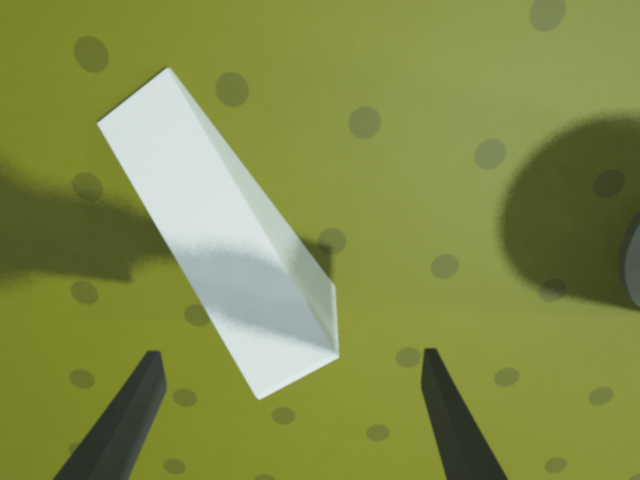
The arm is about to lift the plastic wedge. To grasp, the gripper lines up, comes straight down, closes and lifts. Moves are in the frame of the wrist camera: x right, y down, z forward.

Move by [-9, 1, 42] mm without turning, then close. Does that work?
No.

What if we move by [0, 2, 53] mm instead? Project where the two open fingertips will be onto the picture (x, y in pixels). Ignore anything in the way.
[206, 337] and [394, 335]

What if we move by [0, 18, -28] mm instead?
[125, 470] and [447, 467]

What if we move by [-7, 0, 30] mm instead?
[174, 345] and [386, 343]

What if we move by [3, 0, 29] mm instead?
[197, 346] and [411, 344]
